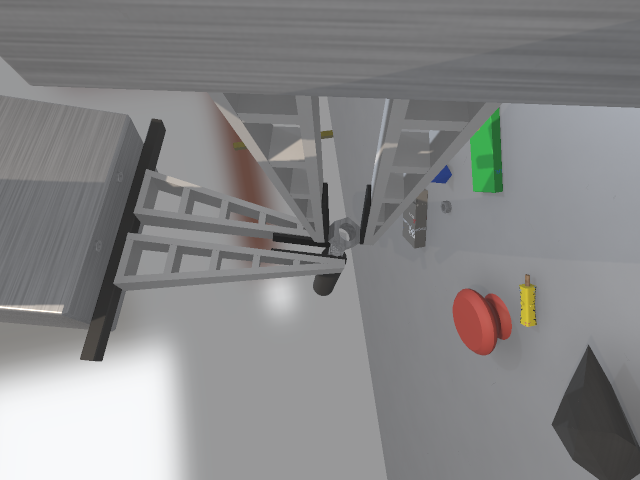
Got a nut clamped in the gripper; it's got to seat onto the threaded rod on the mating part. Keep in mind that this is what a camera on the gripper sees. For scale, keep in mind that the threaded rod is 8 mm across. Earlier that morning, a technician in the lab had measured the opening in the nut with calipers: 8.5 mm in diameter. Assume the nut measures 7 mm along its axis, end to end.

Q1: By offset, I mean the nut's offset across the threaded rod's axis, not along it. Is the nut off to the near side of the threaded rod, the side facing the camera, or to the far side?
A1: near
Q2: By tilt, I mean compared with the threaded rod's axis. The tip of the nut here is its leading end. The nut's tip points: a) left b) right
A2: a
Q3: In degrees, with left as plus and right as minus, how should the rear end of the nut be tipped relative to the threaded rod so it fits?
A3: +16°
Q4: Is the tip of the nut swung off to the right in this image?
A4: No.
